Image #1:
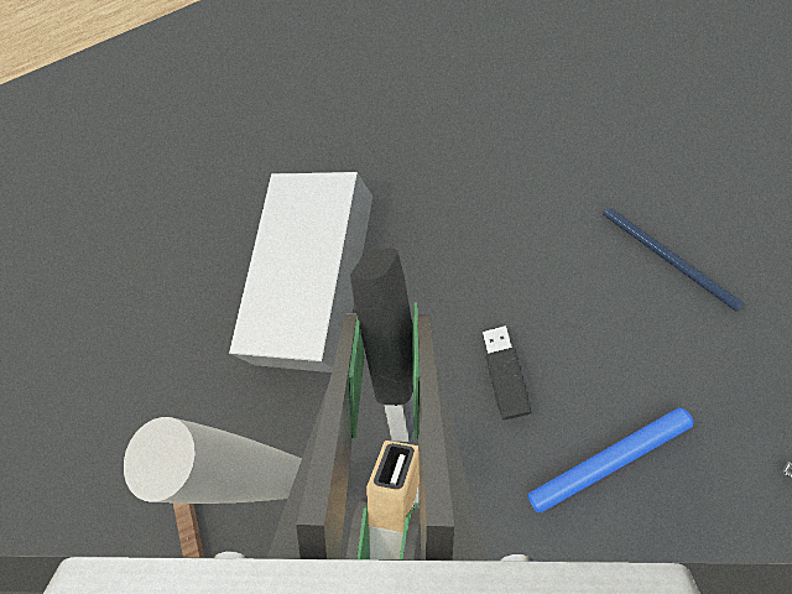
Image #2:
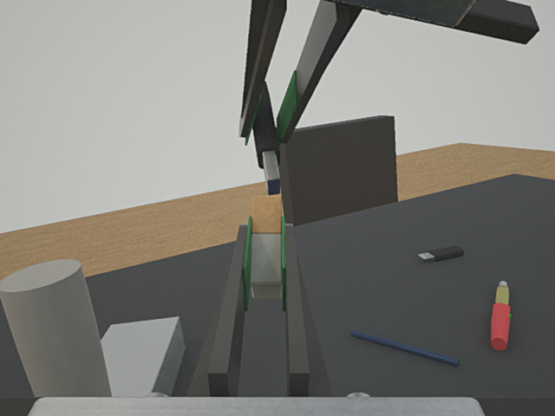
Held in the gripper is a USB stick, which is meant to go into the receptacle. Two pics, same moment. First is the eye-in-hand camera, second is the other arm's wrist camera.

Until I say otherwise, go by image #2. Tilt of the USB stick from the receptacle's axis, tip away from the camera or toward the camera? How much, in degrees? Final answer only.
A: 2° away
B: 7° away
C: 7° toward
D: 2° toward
A
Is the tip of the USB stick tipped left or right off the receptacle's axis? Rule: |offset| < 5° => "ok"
Right
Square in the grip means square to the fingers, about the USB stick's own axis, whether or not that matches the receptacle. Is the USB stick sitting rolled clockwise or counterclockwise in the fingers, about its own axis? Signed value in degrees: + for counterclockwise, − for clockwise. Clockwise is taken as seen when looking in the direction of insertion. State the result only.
-14
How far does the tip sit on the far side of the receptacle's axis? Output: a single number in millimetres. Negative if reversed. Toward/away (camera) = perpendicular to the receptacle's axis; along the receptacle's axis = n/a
+3.9
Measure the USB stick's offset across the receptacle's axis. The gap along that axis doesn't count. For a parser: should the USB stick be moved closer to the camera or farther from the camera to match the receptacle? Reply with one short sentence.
It should be moved closer to the camera.
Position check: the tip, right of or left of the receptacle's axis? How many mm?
Right, 2.1 mm
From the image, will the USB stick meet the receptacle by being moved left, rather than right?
Yes
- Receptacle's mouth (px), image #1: (394, 465)
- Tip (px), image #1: (406, 424)
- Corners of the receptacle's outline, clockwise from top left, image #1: (390, 446), (410, 449), (398, 486), (377, 482)
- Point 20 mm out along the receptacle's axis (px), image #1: (394, 401)
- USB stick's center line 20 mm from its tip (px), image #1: (393, 357)
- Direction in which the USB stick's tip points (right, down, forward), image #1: [0.16, 0.86, 0.48]
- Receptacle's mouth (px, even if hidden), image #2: (267, 207)
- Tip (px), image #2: (273, 187)
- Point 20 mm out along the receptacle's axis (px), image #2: (268, 158)
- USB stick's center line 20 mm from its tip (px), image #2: (265, 141)
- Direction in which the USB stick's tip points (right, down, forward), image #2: [0.15, 0.90, -0.42]
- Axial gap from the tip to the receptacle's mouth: 10.1 mm
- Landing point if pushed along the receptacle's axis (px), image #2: (273, 212)
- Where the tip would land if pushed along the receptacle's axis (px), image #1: (406, 455)
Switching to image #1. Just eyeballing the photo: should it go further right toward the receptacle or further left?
It should go further left.
